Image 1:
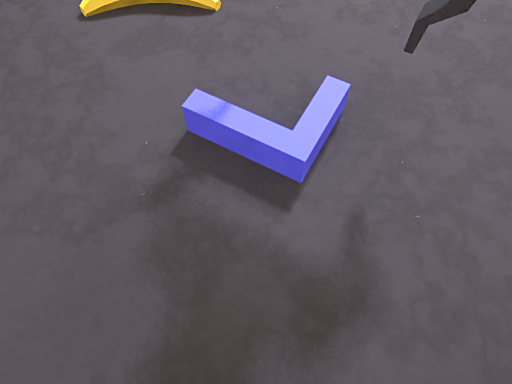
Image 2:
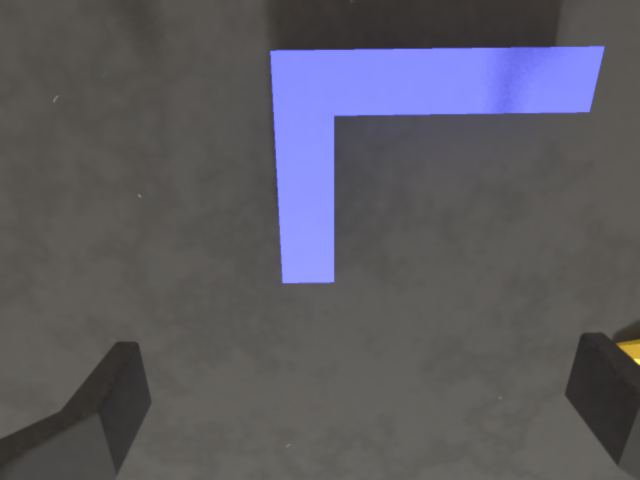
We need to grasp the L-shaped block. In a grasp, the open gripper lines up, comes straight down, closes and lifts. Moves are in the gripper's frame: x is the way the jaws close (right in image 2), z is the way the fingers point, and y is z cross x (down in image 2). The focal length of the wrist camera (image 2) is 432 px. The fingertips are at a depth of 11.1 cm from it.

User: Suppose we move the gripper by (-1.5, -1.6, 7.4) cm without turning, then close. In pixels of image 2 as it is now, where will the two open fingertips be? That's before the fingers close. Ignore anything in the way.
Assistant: (168, 215) and (443, 210)

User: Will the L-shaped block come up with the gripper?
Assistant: Yes.

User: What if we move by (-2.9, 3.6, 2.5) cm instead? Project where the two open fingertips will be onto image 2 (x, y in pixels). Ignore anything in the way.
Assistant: (104, 410) and (424, 404)

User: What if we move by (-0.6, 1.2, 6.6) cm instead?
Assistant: (193, 286) and (463, 281)
